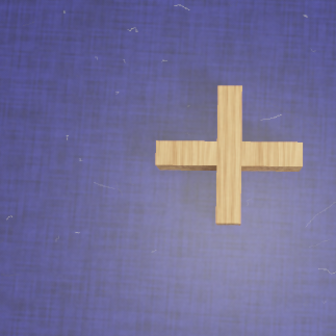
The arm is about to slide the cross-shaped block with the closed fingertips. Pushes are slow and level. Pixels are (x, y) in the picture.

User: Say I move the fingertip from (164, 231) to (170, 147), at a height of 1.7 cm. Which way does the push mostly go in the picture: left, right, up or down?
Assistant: up

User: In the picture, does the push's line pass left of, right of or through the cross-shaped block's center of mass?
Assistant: Left of it

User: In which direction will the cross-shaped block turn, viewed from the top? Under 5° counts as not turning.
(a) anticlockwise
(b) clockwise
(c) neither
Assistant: b
